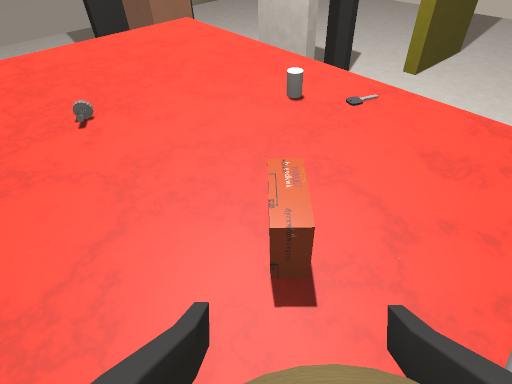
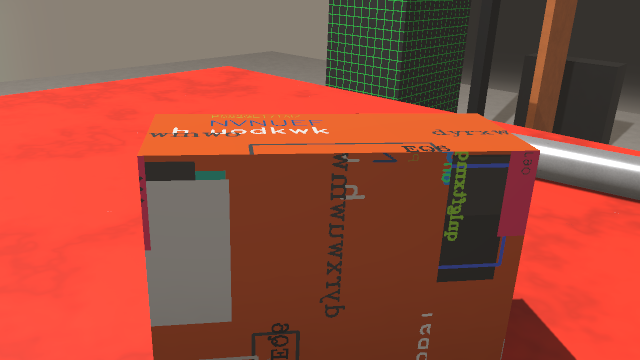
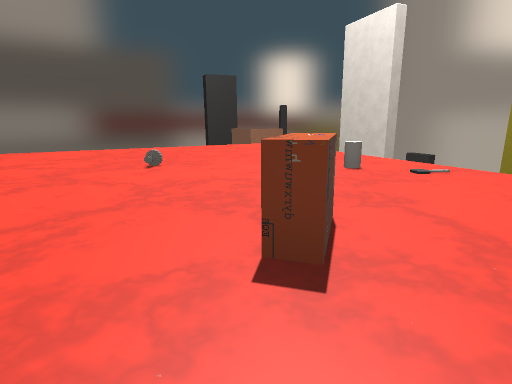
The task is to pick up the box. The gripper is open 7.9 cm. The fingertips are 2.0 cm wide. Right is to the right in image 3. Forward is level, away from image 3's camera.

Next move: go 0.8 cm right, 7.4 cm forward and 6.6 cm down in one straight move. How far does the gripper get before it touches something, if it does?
All the way
